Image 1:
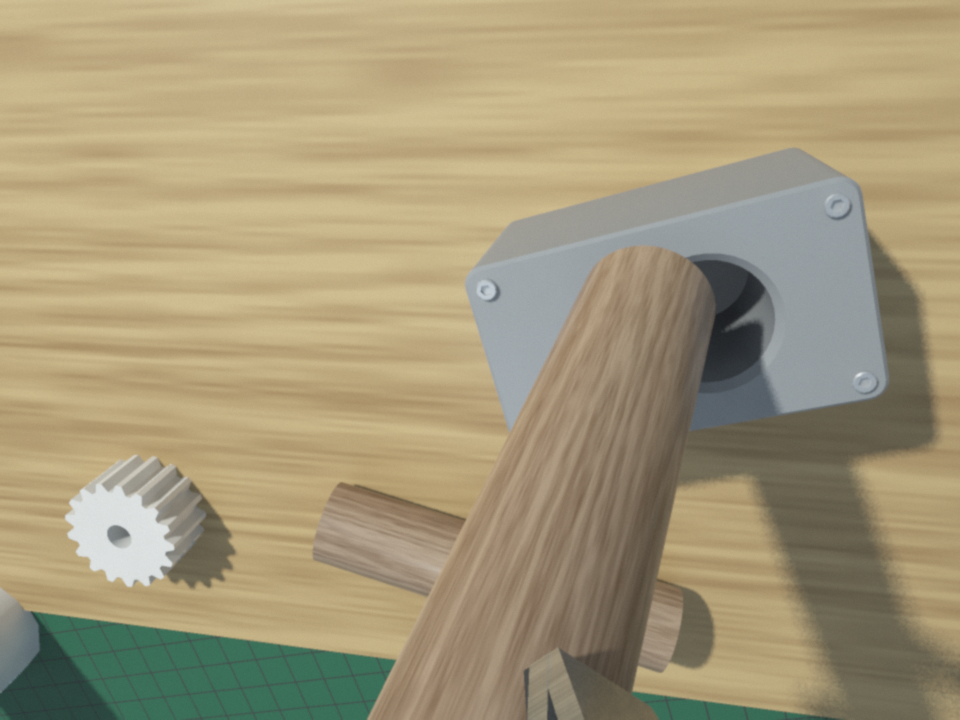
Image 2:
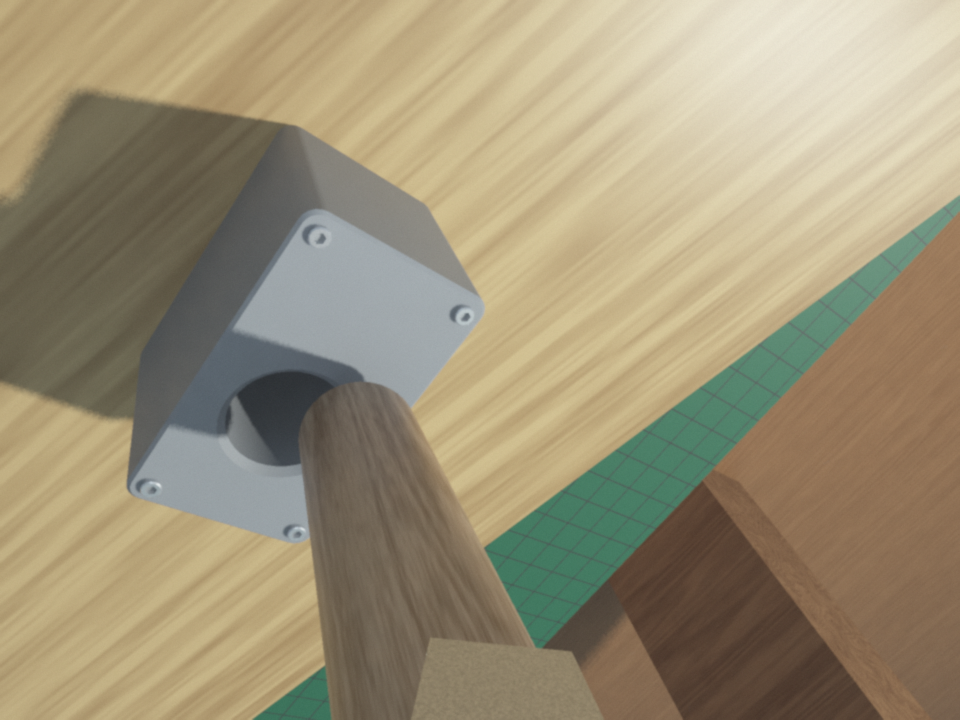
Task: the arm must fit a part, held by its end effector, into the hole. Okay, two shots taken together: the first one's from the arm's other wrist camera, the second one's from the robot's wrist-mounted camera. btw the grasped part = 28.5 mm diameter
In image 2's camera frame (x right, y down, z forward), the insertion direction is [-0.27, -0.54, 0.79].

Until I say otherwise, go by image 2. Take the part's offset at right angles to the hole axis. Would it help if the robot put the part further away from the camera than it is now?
Yes

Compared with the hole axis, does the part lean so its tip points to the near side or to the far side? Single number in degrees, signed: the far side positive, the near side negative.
17

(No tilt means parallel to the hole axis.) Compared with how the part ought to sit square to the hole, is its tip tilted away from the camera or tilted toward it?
Away from the camera

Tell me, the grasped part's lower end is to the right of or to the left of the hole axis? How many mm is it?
Right, 16.2 mm

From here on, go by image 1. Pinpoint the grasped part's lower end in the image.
(646, 305)

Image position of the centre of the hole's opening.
(707, 325)

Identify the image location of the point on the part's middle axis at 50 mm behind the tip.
(593, 454)

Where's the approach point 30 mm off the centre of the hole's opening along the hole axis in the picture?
(718, 373)

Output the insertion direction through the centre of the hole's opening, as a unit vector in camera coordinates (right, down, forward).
[0.20, -0.35, 0.91]

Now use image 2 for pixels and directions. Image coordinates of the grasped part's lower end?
(359, 438)

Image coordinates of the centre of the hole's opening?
(287, 425)

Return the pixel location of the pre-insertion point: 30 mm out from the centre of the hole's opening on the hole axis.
(300, 509)

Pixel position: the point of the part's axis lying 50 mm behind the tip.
(391, 541)

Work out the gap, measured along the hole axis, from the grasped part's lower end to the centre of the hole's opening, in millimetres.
12.0 mm

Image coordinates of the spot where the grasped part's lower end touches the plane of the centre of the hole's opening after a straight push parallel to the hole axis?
(351, 408)

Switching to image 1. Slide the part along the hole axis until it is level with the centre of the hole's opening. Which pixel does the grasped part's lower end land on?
(646, 290)
